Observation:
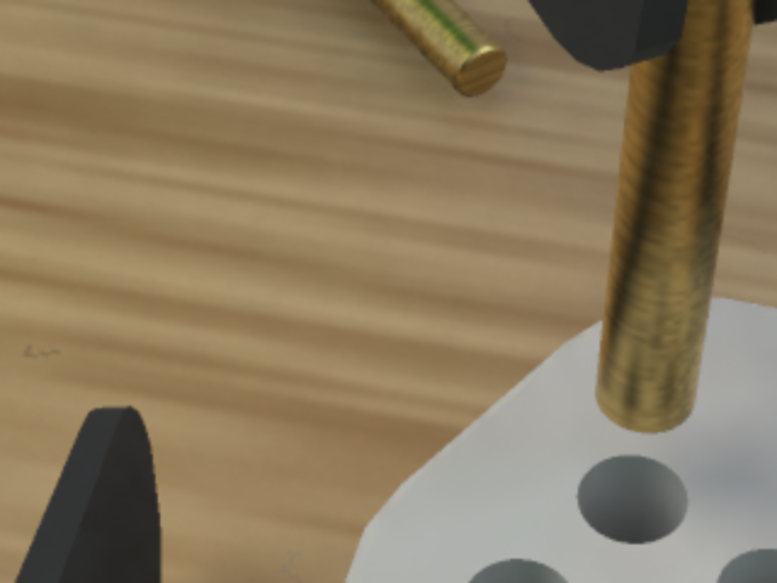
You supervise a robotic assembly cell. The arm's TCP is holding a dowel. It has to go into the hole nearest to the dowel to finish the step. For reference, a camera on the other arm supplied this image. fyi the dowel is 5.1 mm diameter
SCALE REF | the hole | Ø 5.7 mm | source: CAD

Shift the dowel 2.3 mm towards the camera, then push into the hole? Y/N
Yes. It's already straight, so go ahead.
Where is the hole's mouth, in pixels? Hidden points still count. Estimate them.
(632, 498)
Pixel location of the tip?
(644, 397)
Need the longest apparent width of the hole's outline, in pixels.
111 px
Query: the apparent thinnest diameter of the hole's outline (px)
88 px
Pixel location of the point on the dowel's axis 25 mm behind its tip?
(694, 19)
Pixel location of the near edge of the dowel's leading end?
(640, 436)
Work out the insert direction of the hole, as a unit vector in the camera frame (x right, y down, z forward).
[-0.03, 0.75, 0.66]
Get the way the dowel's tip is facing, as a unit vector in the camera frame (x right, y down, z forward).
[-0.05, 0.75, 0.66]
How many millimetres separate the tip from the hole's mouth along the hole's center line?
5.2 mm
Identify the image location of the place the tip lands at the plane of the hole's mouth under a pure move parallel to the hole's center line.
(638, 464)
